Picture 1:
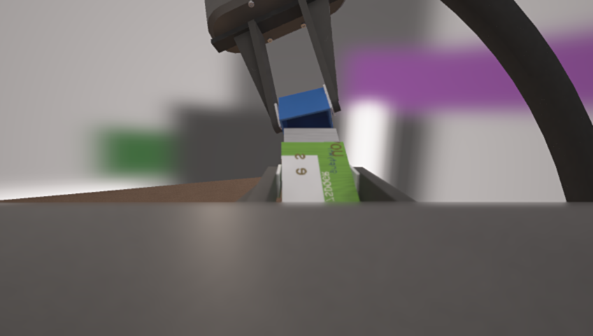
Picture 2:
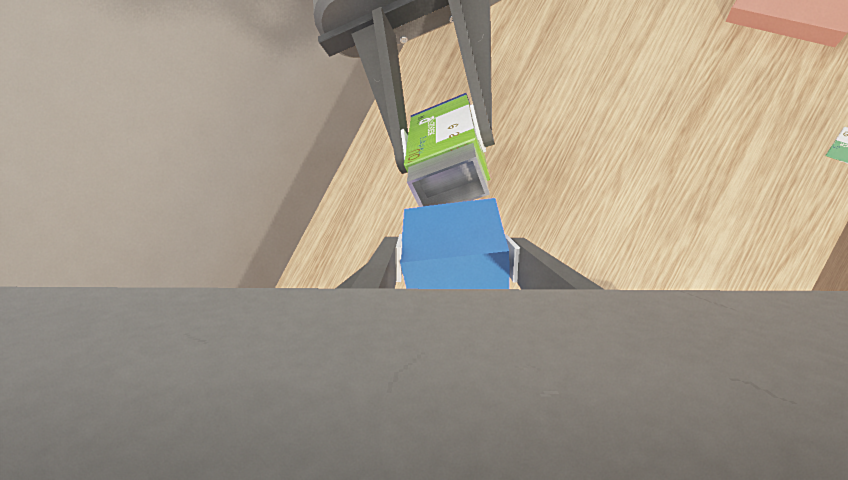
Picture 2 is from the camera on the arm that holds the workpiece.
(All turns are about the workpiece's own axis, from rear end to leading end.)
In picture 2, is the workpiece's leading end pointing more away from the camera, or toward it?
away
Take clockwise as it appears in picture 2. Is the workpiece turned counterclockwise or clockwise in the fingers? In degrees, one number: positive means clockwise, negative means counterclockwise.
-9
